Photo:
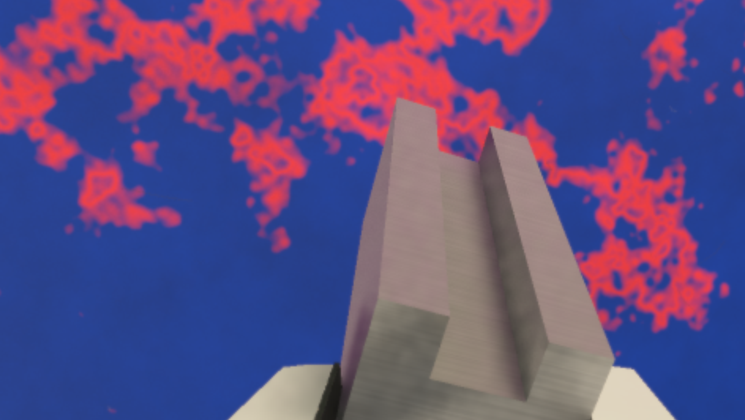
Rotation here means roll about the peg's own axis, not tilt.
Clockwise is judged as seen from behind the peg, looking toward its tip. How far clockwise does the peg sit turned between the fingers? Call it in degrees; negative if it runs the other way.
18

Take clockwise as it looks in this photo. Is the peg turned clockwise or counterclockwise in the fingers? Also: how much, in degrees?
18 degrees clockwise

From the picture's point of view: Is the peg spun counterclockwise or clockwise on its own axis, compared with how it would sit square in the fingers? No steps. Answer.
clockwise
